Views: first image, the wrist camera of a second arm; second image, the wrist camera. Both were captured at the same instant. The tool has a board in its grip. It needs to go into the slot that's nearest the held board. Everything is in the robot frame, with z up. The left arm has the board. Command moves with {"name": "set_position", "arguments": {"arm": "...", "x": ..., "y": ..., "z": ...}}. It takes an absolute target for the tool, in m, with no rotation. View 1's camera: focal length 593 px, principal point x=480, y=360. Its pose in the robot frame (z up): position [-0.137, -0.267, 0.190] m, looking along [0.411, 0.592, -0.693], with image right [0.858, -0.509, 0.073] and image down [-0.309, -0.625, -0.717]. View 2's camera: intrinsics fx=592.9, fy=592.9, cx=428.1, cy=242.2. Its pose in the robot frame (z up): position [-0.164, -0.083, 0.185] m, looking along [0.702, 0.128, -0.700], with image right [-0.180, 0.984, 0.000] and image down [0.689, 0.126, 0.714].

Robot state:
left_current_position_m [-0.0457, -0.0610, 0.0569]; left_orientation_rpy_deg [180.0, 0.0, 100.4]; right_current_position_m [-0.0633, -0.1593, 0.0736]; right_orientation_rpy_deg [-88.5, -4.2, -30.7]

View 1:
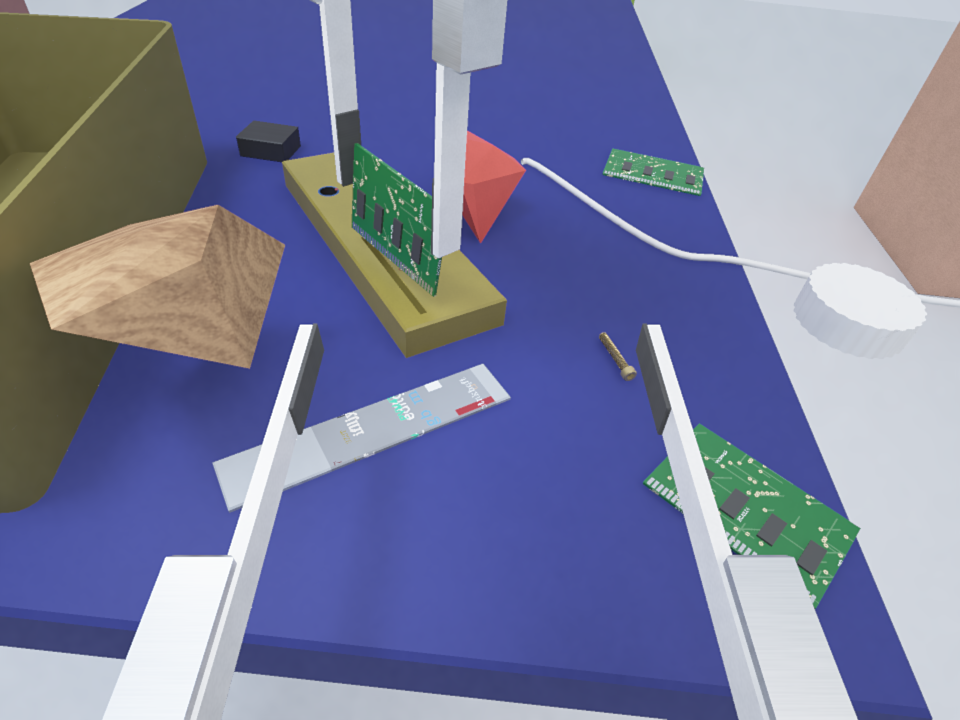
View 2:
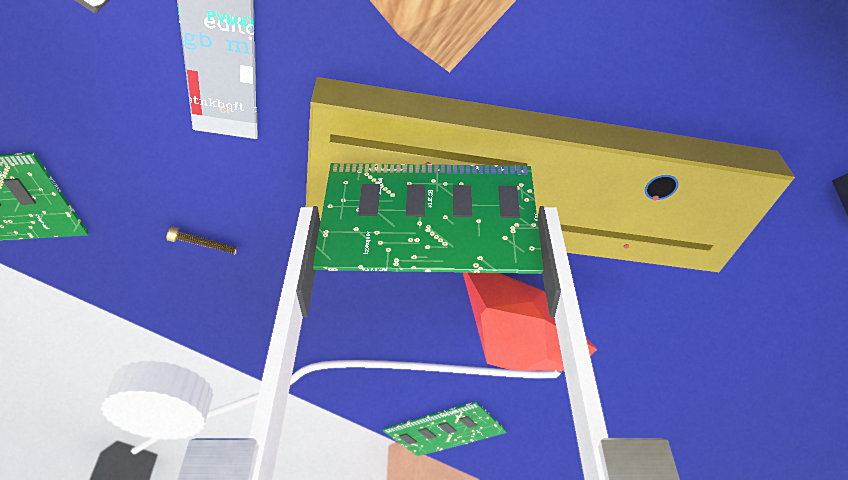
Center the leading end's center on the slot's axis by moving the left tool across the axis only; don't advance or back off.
{"name": "set_position", "arguments": {"arm": "left", "x": -0.0457, "y": -0.0610, "z": 0.0569}}
